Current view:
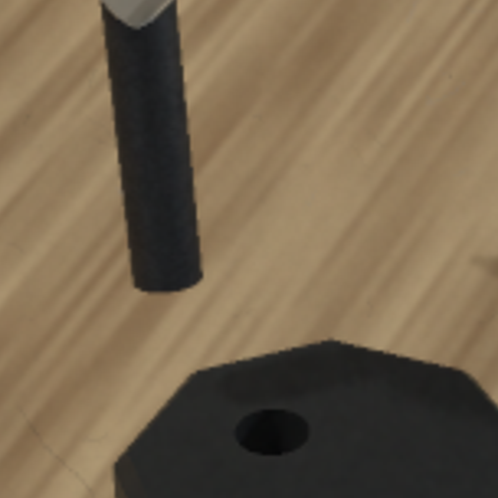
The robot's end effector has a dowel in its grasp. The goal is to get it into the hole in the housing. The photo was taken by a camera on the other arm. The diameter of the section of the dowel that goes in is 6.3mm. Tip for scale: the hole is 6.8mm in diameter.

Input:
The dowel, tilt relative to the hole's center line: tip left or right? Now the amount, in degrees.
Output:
Right, 2°

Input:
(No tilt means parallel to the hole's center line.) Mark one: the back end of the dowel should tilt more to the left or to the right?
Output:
right

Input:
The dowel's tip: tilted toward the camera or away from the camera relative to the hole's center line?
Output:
Toward

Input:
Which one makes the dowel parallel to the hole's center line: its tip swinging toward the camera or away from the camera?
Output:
Away

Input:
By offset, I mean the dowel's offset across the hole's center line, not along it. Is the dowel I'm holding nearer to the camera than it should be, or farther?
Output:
It's farther than it should be.

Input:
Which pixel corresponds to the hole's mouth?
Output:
(272, 431)

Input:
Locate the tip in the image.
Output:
(167, 279)

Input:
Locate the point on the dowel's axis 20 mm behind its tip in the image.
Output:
(144, 60)

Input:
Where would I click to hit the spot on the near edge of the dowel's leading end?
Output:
(167, 293)

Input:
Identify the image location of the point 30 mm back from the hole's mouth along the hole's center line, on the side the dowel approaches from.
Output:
(265, 129)

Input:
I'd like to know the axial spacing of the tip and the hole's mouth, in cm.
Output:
1.23 cm

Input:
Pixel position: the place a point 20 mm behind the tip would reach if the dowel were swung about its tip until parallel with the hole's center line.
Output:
(154, 72)

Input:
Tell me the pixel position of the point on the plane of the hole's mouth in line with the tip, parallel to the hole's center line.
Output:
(175, 391)
